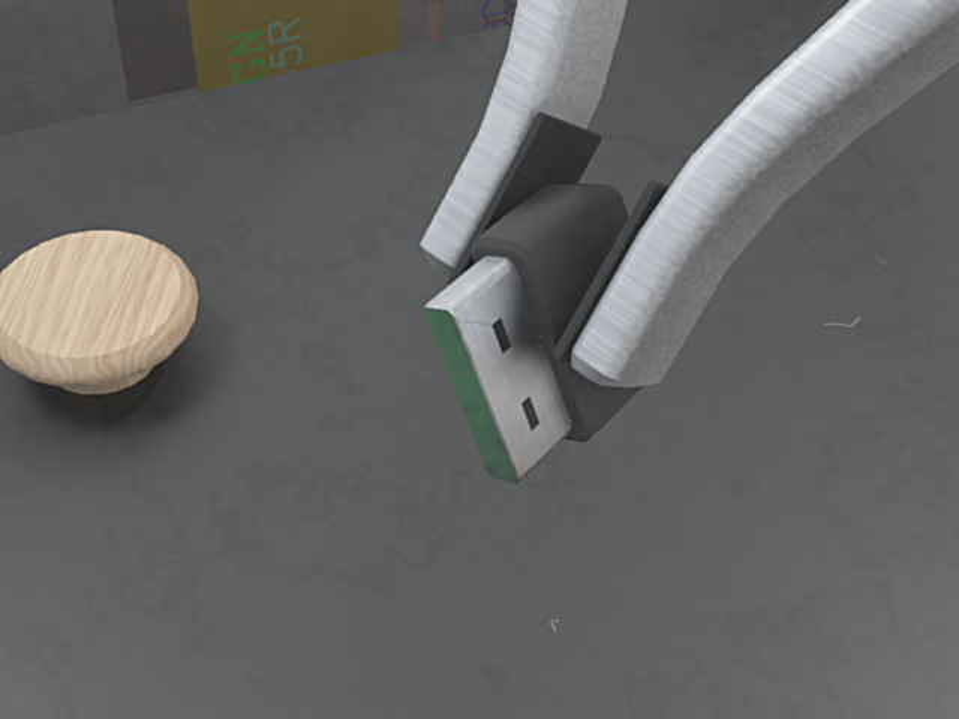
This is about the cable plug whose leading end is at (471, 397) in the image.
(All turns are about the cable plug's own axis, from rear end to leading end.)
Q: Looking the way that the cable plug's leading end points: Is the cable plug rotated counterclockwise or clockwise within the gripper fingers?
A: clockwise
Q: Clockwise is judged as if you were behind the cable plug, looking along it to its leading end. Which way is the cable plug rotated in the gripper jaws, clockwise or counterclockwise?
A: clockwise
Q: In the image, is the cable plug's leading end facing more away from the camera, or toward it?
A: toward
